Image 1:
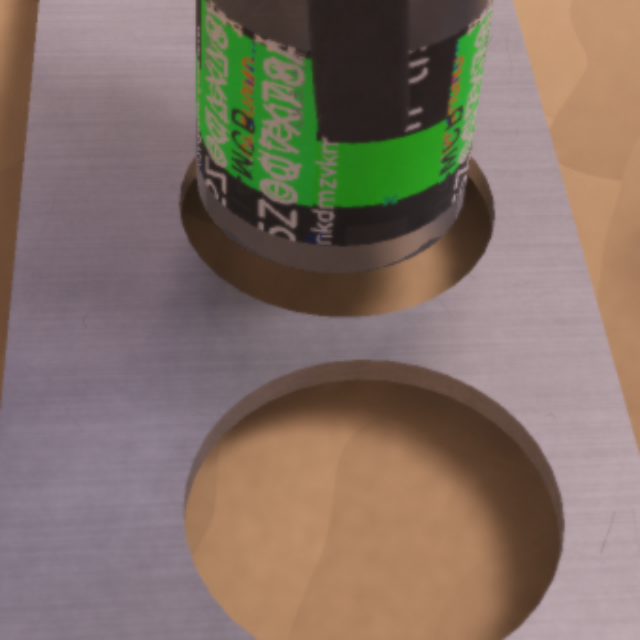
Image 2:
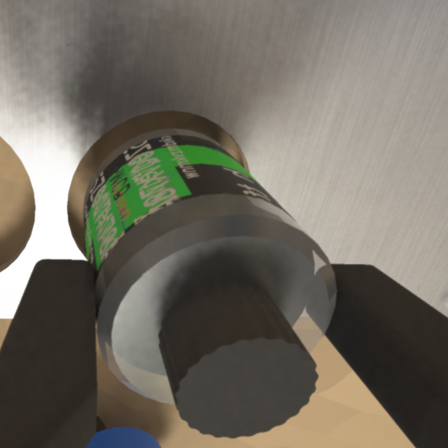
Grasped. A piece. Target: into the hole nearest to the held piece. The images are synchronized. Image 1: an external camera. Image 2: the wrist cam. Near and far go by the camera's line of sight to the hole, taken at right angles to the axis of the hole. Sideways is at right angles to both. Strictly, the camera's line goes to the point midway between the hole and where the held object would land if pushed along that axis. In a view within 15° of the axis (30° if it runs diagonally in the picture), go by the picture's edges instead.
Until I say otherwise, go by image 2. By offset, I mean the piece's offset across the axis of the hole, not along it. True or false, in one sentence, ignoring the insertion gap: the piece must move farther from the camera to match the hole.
True, it must move farther from the camera.
